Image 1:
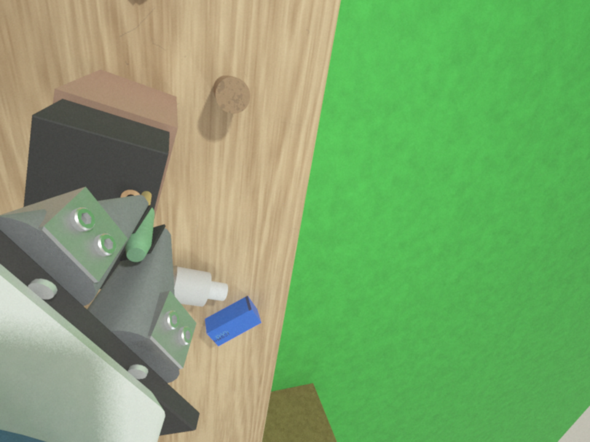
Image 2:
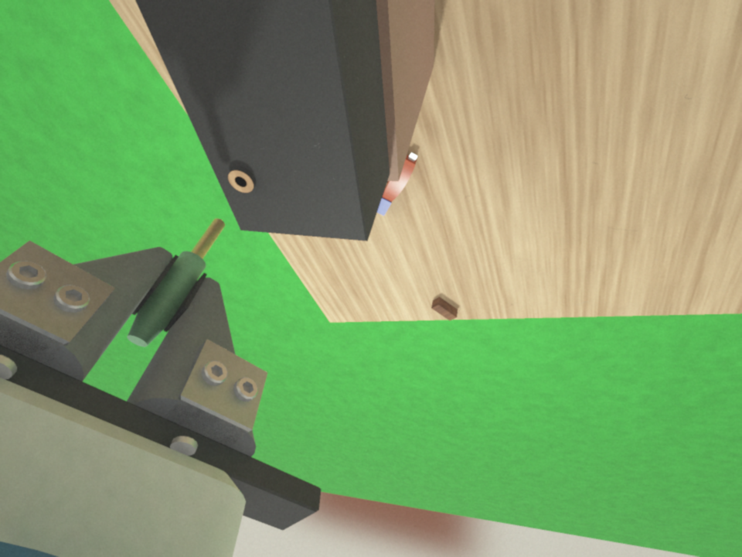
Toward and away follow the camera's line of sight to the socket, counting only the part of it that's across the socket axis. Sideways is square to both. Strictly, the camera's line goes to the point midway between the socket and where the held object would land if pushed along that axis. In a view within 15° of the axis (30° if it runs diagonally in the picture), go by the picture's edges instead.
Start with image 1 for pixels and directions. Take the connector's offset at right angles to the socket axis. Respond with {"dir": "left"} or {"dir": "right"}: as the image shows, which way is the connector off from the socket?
{"dir": "right"}
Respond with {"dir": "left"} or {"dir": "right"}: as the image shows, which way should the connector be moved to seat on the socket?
{"dir": "left"}
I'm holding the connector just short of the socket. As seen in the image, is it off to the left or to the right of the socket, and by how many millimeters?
To the right, 5.8 mm
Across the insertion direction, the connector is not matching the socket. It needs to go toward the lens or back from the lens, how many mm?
Back from the lens, 8.4 mm.
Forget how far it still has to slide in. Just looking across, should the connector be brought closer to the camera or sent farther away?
farther away
